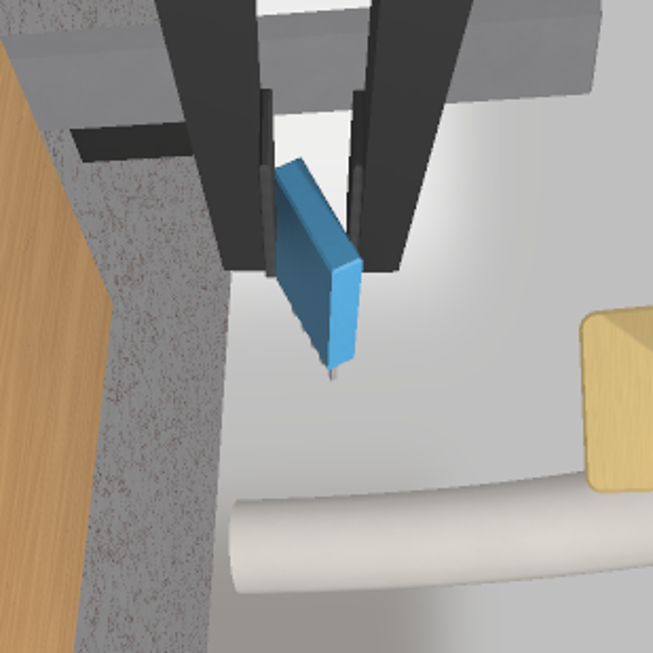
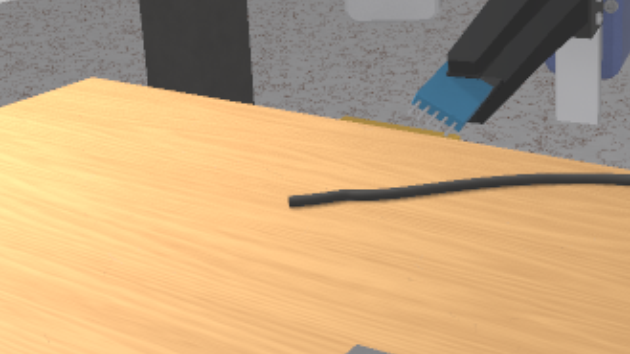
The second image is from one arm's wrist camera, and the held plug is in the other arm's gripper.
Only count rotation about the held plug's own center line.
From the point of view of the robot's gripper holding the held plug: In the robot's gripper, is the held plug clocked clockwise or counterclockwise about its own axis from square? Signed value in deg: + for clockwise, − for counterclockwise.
-27.8

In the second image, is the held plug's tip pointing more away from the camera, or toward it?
toward
